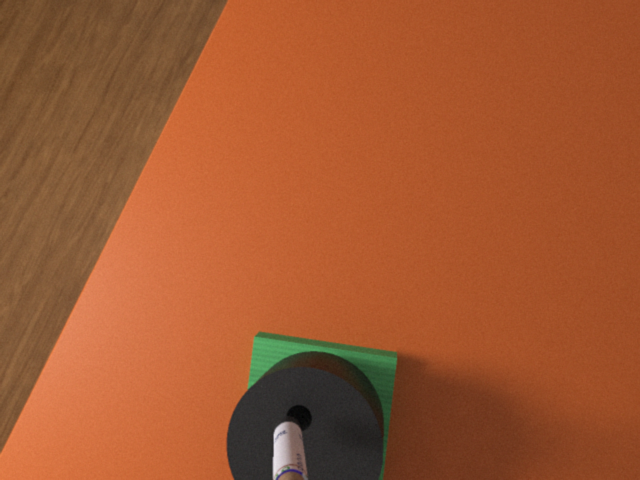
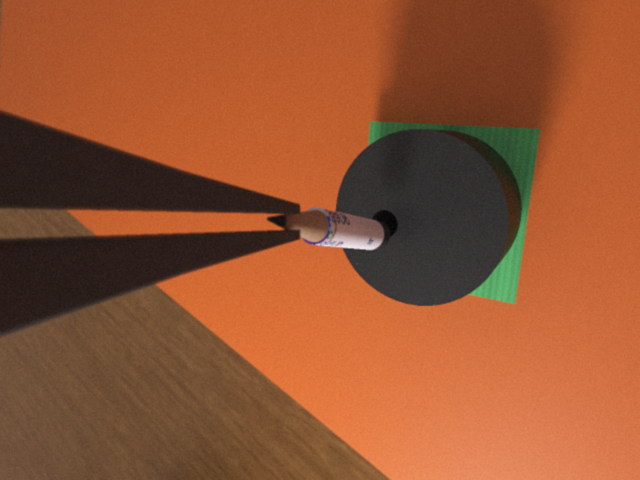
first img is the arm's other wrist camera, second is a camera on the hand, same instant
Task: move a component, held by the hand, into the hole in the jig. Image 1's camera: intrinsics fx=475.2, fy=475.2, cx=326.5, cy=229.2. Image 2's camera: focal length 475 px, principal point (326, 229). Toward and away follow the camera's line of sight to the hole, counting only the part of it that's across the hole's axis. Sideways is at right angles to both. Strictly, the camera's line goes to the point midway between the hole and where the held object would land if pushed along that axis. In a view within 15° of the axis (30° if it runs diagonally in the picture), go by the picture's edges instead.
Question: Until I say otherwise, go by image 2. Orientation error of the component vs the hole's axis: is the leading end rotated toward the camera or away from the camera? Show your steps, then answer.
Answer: Leading end at (377, 235)
50 mm back along its center line: (326, 227)
If it were straight, that would be at (324, 258)
The difference has a component of 11.3 px toward the camera
At about 2.27 px/mm, that's 11.3 / 2.27 = 5.0 mm
Its rear end leans asin(5.0 / 50) = 6° that way, so its leading end points away from the camera
Answer: away

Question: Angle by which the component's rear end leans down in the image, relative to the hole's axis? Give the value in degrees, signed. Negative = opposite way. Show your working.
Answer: Leading end at (377, 235)
50 mm back along its center line: (326, 227)
If it were straight, that would be at (324, 258)
The difference has a component of 28.1 px up in the image
At about 2.66 px/mm, that's 28.1 / 2.66 = 10.6 mm
Its rear end leans asin(10.6 / 50) = 12° that way, so its leading end points down in the image
Answer: -12

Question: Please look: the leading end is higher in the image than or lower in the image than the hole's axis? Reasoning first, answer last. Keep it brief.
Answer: Leading end at (377, 235), hole at (384, 223)
Gap along the axis ≈ 12.6 mm
Pushed straight in, it lands at (387, 231)
Its miss has a component of 7.8 px down in the image
Scale that way ≈ 2.04 px/mm
Offset = 7.8 / 2.04 = 3.8 mm
Answer: lower

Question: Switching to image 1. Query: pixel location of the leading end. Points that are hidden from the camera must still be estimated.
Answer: (287, 429)

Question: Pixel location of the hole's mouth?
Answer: (299, 418)

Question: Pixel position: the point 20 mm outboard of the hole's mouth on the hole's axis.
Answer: (291, 432)

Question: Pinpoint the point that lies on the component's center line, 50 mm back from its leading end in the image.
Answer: (290, 476)

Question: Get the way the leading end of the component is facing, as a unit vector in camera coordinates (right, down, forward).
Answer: [-0.11, 0.04, 0.99]

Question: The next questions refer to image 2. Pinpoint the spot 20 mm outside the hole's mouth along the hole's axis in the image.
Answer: (367, 230)

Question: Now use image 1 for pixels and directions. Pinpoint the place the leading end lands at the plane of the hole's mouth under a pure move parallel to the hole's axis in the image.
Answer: (292, 420)

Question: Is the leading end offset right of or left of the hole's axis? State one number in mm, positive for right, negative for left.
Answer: -2.4

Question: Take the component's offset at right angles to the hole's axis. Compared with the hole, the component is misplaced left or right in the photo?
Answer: Left

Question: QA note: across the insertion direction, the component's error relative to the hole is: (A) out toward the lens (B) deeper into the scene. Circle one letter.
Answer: B

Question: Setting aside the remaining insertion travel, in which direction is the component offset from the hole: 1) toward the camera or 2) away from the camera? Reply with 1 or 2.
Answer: 2
